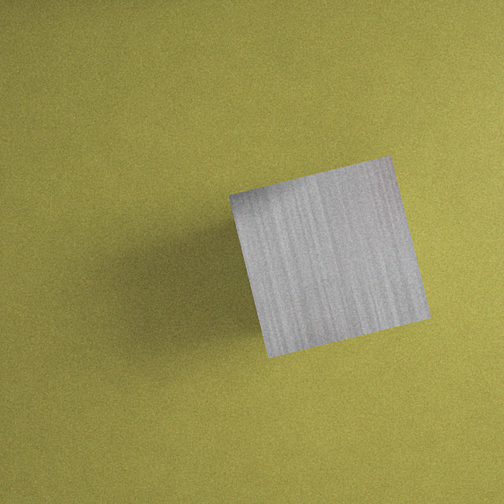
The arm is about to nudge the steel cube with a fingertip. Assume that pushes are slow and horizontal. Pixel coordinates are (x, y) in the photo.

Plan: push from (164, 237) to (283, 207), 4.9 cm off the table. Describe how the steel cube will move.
It slides, and turns clockwise by about 25° (seen from above).
